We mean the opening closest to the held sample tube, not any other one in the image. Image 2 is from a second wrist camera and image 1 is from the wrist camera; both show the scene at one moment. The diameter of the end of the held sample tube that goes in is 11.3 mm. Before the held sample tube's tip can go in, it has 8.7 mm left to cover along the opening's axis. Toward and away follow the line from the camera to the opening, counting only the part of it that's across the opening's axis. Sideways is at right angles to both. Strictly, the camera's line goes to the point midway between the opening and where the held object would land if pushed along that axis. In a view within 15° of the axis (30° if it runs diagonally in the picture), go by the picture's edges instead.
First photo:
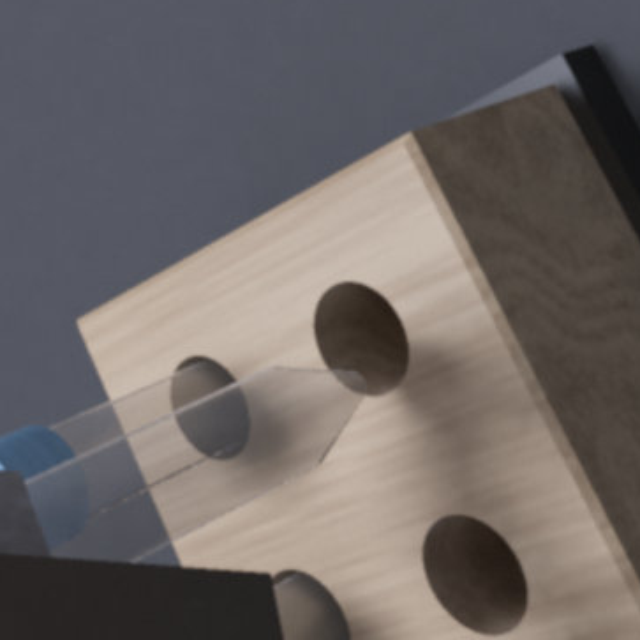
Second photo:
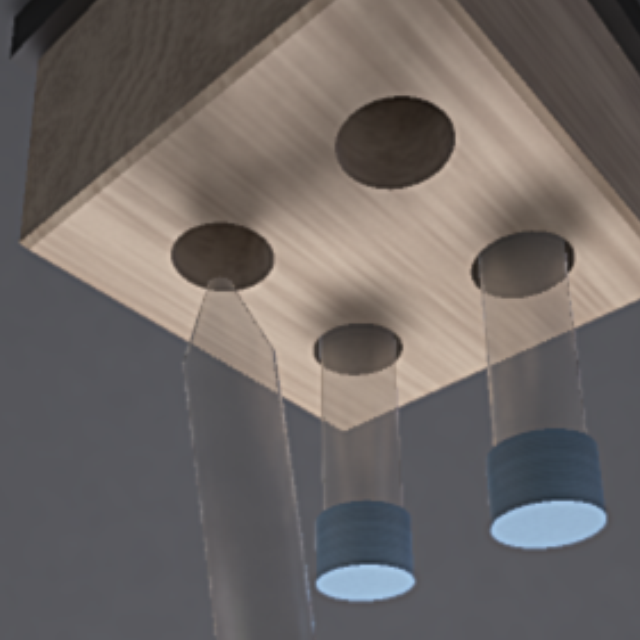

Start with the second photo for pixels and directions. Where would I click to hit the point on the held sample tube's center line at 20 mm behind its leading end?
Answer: (239, 435)
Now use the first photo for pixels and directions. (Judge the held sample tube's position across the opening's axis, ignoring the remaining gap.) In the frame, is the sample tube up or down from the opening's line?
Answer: It's down from the line in the frame.
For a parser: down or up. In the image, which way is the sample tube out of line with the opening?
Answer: down
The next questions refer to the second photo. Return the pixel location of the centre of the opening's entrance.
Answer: (222, 258)
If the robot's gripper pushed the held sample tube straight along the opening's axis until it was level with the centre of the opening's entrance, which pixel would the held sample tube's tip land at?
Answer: (220, 225)
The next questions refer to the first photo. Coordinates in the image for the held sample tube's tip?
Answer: (358, 384)
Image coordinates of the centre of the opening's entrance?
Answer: (360, 338)
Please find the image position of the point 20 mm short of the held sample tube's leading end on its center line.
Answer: (222, 451)
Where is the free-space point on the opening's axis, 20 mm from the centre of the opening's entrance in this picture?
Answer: (250, 389)
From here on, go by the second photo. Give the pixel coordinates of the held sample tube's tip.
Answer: (219, 283)
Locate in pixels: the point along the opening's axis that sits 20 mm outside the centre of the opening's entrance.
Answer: (220, 390)
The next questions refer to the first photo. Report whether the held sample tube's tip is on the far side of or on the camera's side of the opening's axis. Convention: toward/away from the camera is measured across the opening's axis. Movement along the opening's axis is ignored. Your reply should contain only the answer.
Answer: Camera's side
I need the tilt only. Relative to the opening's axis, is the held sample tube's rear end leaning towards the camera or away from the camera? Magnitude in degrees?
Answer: 10° away
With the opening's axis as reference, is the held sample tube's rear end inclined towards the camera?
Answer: No
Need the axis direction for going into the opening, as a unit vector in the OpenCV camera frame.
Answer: [0.72, -0.12, 0.68]
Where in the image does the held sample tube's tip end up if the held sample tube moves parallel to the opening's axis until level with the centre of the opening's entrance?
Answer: (403, 361)
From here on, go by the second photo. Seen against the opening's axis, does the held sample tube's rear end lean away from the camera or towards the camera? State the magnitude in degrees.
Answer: 7° away
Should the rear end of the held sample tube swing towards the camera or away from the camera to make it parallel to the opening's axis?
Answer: Towards
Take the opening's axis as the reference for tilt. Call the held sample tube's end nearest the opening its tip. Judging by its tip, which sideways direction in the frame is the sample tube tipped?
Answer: Left
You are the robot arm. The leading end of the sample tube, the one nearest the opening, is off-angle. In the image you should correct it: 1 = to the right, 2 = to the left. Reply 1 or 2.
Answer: 1
